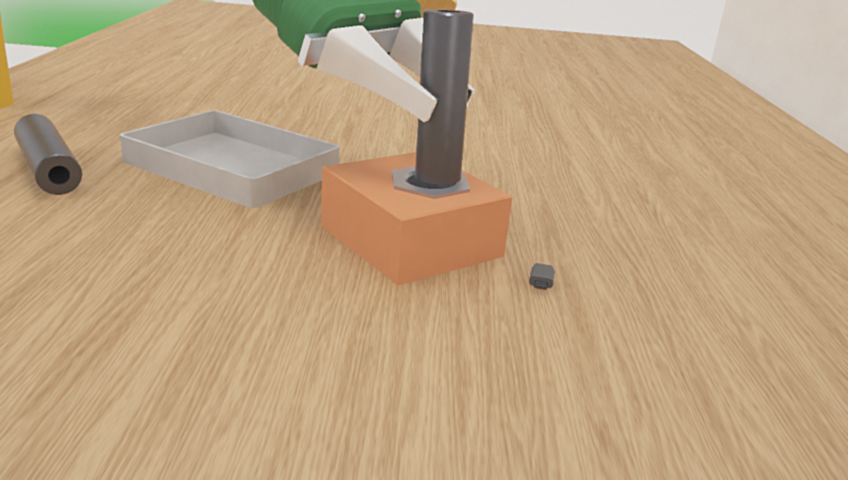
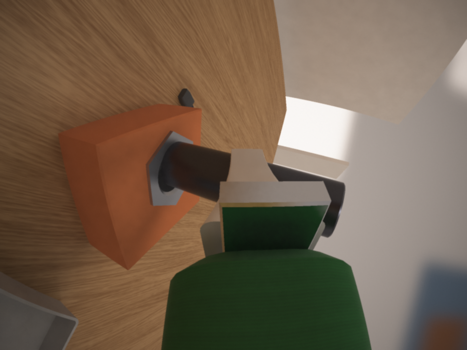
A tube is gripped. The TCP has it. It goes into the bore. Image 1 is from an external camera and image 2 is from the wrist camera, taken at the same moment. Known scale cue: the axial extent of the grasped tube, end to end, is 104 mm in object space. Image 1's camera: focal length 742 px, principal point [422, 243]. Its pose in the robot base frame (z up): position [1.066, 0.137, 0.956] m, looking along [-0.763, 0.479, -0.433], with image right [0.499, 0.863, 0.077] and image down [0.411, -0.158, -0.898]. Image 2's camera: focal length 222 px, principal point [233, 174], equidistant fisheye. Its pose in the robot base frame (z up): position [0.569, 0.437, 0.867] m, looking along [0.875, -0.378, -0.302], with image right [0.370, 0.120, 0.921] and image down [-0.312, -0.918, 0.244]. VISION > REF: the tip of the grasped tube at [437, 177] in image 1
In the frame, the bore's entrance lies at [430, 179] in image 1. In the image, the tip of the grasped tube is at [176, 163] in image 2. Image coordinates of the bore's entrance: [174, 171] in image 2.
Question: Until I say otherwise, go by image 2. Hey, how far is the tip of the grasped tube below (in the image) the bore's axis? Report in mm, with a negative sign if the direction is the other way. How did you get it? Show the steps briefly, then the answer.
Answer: Tip at [176, 163], bore at [174, 171]
Gap along the axis ≈ 1.1 mm
Pushed straight in, it lands at [174, 163]
Its miss has a component of 7.6 px toward the top of the picture
Scale that way ≈ 1.48 px/mm
Offset = 7.6 / 1.48 = 5.1 mm
=> -5.1

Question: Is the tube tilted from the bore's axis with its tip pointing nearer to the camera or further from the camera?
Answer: Further

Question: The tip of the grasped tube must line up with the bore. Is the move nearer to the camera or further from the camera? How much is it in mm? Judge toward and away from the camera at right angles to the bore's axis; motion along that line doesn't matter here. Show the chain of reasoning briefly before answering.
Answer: Image 2: tip at [176, 163], bore at [174, 171]
Image 1: tip at [437, 177], bore at [430, 179]
Let g be the gap along the axis, d the offset away from image 2's camera, and s the offset downward in image 2
s ≈ -5.1 mm
In image 2 it looks -0.1 mm out along the axis: 0.84 g + 0.54 d + 0.01 s = -0.1
In image 1 it looks 1.8 mm out along the axis: 0.94 g - 0.35 d - 0.04 s = 1.8
Solving: g = 1.1 mm, d = -1.7 mm
=> 1.7 mm further
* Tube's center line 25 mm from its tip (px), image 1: [440, 139]
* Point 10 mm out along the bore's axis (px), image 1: [431, 164]
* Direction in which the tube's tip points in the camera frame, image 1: [-0.05, 0.92, 0.38]
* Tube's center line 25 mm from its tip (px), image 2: [207, 173]
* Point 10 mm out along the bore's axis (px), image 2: [186, 174]
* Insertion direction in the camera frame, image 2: [-0.92, -0.24, 0.30]
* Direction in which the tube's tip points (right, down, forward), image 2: [-0.90, -0.25, 0.36]
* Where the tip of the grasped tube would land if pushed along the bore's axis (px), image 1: [437, 178]
